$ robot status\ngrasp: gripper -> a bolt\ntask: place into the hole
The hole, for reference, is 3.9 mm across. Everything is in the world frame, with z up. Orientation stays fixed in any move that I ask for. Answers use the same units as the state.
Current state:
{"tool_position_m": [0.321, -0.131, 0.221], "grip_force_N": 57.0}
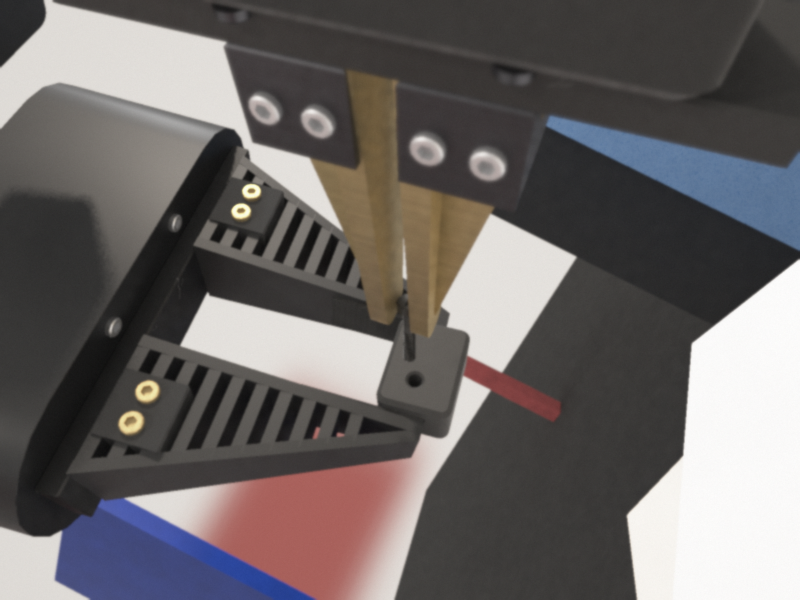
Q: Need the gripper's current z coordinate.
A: 0.221
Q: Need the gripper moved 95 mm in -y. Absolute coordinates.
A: [0.321, -0.226, 0.221]
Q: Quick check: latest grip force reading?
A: 57.0 N
